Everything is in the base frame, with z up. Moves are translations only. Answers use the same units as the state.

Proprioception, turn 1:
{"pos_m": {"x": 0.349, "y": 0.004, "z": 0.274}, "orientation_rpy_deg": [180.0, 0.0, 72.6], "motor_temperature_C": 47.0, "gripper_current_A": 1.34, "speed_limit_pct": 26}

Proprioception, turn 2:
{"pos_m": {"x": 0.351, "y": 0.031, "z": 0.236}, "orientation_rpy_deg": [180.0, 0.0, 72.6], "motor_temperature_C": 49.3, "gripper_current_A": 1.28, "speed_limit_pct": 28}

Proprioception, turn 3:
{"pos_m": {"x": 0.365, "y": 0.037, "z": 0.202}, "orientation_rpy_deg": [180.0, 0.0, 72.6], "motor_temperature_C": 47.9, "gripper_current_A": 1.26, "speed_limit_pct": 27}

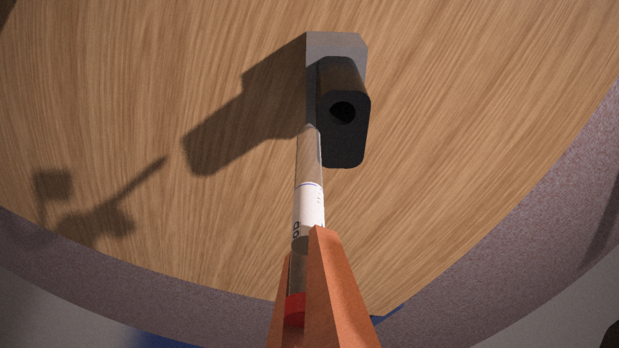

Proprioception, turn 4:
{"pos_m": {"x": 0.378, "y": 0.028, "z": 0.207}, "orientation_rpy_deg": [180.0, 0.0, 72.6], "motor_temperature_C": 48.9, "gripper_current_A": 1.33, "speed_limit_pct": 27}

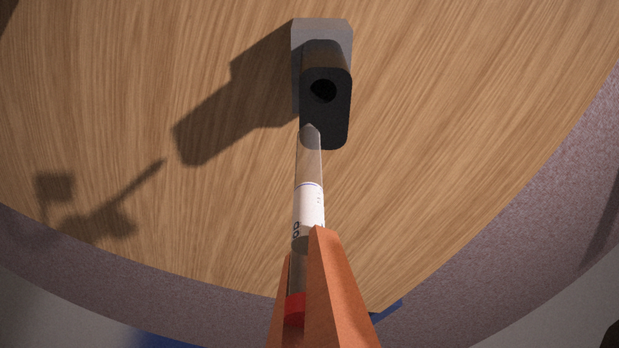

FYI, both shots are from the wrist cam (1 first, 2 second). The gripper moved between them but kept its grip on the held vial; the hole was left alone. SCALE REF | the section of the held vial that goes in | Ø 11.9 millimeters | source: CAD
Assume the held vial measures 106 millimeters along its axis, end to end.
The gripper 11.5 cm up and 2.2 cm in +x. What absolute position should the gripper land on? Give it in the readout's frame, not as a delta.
{"x": 0.400, "y": 0.028, "z": 0.322}

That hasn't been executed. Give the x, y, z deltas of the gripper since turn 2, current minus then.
{"x": 0.027, "y": -0.003, "z": -0.029}
